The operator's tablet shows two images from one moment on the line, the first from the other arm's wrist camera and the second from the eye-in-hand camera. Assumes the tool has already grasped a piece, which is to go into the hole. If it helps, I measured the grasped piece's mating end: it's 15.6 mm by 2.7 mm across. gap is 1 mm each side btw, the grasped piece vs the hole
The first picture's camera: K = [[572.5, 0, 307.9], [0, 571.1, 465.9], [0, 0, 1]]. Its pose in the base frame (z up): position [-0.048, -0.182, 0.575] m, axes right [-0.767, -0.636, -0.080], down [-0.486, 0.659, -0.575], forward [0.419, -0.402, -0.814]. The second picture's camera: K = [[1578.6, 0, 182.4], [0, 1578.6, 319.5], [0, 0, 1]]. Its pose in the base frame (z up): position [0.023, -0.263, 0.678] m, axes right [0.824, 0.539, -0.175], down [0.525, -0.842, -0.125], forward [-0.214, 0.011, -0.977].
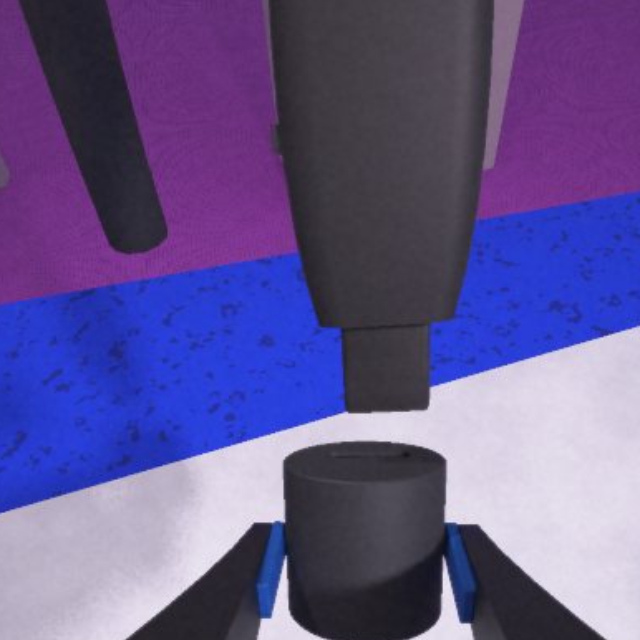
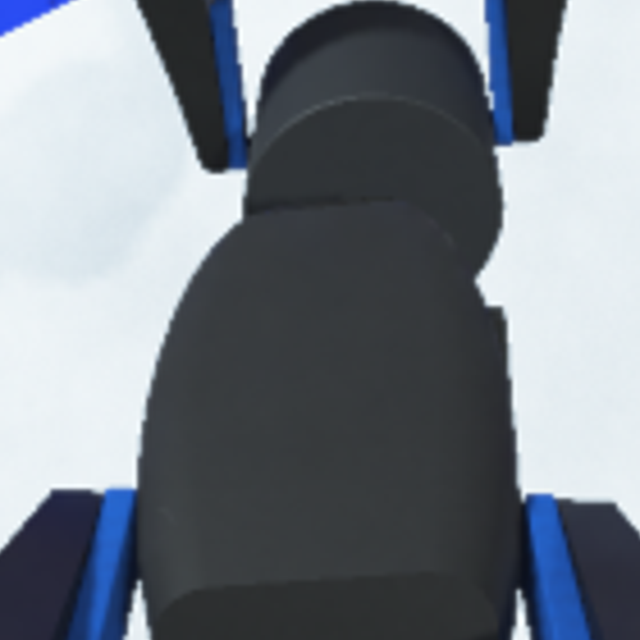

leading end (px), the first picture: [386, 410]
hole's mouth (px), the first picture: [368, 454]
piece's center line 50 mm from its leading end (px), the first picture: [380, 93]
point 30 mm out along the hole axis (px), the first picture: [368, 305]
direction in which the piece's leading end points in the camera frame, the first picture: [0.08, 0.91, 0.41]
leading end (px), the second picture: [330, 211]
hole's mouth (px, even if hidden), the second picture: [366, 237]
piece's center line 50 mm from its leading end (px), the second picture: [328, 394]
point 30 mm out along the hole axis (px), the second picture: [366, 368]
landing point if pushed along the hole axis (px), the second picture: [332, 169]
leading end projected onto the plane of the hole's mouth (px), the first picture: [386, 467]

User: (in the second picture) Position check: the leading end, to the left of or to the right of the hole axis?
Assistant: left

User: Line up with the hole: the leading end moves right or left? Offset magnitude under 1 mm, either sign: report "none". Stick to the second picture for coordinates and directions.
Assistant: right

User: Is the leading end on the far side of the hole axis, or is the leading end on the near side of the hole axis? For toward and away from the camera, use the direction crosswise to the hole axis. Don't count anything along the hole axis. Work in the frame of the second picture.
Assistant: near side

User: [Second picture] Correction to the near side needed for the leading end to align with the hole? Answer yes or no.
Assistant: no

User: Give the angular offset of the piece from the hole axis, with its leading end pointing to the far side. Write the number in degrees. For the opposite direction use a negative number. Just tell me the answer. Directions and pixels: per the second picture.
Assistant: +9

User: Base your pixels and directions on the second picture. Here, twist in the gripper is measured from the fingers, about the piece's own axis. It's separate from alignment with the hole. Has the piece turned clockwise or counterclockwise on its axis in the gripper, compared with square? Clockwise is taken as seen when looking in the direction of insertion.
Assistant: counterclockwise

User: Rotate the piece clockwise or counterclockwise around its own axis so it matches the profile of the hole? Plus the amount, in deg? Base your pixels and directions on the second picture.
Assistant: 0°

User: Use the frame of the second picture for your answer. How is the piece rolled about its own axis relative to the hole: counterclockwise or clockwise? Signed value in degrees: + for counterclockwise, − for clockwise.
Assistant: 0

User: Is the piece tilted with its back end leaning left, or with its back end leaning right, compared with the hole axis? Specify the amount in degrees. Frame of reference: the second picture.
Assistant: right, 1°

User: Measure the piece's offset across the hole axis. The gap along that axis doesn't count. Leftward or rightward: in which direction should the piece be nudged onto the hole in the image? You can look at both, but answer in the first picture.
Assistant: Leftward

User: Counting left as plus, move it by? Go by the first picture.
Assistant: 3.6 mm
